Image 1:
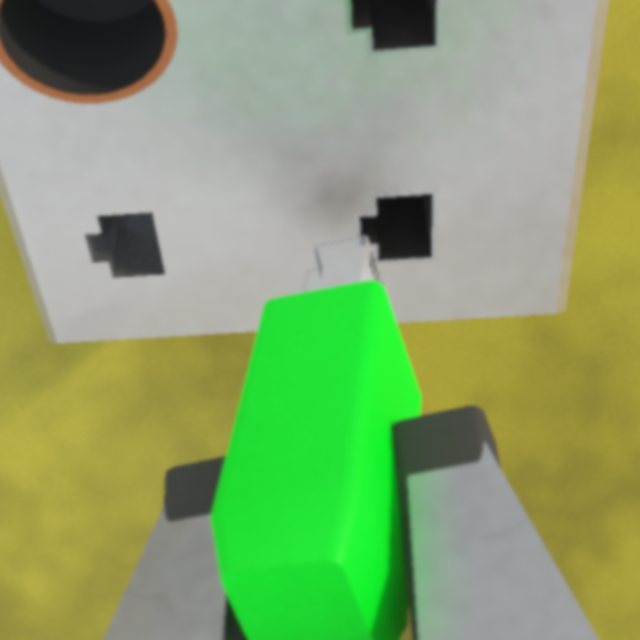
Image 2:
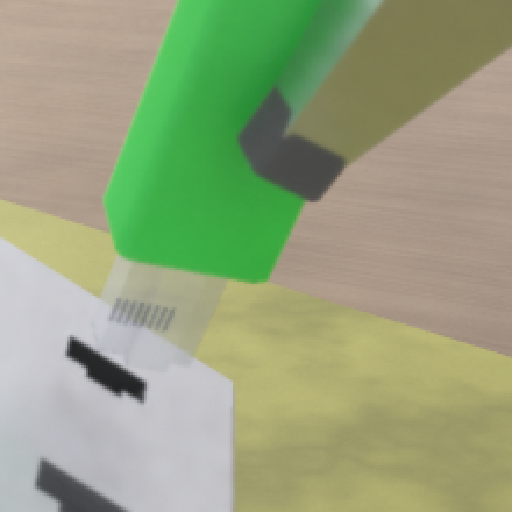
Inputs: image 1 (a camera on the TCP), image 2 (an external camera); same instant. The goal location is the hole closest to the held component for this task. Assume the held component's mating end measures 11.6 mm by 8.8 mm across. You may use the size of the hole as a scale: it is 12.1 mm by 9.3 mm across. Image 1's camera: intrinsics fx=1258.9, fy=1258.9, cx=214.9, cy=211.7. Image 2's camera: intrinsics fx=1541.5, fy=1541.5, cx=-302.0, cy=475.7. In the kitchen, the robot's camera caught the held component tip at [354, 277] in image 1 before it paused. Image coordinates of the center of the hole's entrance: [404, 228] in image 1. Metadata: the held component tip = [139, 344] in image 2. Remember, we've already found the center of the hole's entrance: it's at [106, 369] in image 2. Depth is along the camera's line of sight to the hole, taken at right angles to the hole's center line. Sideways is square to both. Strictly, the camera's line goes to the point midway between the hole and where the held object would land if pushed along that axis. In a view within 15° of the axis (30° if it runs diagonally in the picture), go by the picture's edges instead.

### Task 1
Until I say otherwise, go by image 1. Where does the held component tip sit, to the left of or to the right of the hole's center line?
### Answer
Left
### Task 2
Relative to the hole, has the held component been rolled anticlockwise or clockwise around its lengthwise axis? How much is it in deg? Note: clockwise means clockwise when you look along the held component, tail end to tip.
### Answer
Anticlockwise, 15°
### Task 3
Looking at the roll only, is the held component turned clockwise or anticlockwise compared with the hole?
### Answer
Anticlockwise
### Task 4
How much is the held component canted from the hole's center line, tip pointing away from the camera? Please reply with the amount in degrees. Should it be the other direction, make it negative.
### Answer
16
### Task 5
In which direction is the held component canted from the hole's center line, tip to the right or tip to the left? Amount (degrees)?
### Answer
Right, 7°
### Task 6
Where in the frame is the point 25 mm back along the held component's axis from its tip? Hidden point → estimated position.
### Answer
[335, 406]
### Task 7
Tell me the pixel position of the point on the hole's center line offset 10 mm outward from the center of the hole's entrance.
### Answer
[412, 287]
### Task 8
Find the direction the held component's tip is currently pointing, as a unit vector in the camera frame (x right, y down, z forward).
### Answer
[0.18, -0.52, 0.84]
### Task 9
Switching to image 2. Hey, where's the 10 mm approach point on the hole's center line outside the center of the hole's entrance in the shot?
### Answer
[152, 311]
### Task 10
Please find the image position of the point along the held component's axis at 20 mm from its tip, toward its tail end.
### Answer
[197, 205]
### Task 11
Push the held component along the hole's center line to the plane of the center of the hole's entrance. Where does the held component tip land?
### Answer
[101, 391]
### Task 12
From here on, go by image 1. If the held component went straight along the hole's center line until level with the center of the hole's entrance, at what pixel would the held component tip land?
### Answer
[350, 231]
